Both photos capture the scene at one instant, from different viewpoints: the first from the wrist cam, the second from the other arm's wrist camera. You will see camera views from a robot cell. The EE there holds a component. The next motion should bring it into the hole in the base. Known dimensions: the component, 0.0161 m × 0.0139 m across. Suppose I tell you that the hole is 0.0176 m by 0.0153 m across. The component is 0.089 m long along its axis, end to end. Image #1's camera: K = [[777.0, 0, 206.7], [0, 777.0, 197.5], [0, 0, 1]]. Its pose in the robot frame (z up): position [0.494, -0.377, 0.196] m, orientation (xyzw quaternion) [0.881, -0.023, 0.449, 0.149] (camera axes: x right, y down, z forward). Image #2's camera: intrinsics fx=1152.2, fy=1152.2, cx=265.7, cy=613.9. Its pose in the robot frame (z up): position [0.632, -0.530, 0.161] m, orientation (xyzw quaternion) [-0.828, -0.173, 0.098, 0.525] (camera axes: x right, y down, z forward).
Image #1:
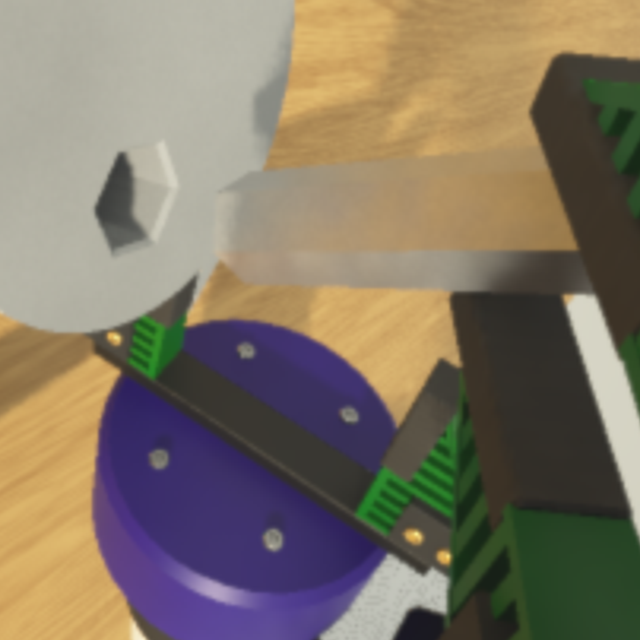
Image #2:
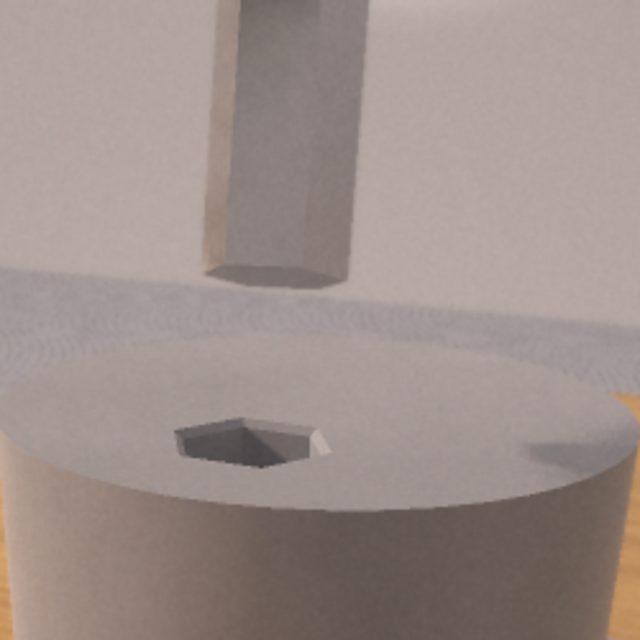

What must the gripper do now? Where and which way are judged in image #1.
Swing the component's tail end 15° toward the bottom of the picture and 11° to the far side, pivoting on its leading end. Twist it 12° clockwise, as seen from its tail end. Shift the component 0.8 mm toward the bottom of the picture and 2.2 mm to the near side. Then guide it straight in.
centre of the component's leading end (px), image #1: x=247, y=227
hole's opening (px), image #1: x=138, y=198
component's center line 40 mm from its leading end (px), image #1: x=535, y=218
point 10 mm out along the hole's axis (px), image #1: x=190, y=215
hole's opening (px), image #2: x=251, y=441
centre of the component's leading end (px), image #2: x=273, y=277
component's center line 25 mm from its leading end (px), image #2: x=290, y=32
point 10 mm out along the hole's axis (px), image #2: x=252, y=354
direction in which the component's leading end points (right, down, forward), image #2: [-0.07, 0.99, 0.13]
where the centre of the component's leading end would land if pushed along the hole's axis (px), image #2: x=270, y=443
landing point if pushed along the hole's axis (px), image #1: x=149, y=196
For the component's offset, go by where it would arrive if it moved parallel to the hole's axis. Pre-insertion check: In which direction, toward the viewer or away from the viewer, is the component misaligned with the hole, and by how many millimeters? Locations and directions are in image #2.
Toward the viewer, 1.0 mm
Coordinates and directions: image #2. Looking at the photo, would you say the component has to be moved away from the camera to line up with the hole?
Yes
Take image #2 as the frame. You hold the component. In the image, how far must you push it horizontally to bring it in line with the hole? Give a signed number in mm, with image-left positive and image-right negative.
+2.2 mm
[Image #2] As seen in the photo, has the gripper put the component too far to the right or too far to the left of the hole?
It has put it too far to the right.
